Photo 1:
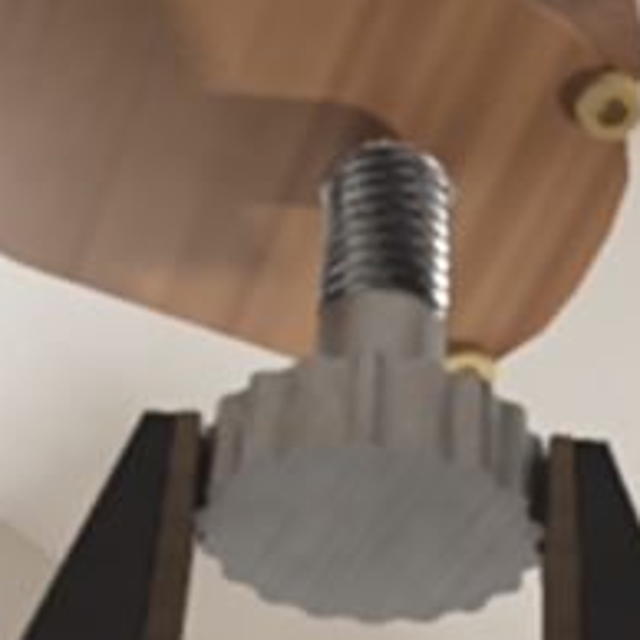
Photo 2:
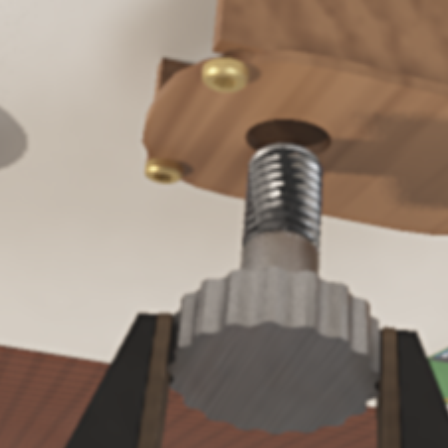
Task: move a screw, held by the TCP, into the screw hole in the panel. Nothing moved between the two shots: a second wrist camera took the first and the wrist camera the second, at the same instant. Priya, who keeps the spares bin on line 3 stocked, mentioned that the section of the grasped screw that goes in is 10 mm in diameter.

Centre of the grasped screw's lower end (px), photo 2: (285, 167)
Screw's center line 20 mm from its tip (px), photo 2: (278, 290)
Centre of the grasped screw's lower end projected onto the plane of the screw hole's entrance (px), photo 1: (389, 166)
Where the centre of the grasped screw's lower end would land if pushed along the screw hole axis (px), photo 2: (286, 150)
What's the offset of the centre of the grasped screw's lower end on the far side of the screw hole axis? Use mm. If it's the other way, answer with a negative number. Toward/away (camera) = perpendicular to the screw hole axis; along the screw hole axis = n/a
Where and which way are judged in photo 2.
3.3
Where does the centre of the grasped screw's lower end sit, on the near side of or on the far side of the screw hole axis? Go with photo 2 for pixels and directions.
Far side
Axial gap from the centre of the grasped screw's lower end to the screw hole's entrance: 2.4 mm
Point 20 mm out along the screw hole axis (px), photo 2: (279, 284)
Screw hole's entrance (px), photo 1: (386, 200)
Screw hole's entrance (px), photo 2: (288, 139)
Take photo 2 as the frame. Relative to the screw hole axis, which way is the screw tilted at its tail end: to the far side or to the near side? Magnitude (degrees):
16.2° to the near side
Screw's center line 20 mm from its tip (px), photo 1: (377, 388)
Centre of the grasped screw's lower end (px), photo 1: (389, 182)
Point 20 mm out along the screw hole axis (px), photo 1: (377, 349)
